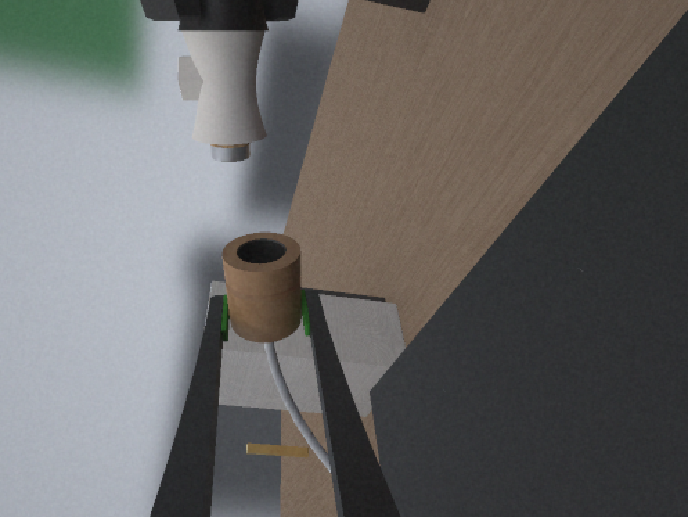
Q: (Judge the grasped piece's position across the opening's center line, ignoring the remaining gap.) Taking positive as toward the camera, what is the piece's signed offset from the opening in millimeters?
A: -22 mm

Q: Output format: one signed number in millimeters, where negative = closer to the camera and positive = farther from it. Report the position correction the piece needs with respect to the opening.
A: -22

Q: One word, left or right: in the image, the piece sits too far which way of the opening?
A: left

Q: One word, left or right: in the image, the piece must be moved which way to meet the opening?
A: right

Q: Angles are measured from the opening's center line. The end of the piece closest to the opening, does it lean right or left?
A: It leans left.

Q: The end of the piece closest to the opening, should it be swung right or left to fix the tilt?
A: It should be swung right.

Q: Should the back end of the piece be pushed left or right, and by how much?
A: Left, 2°
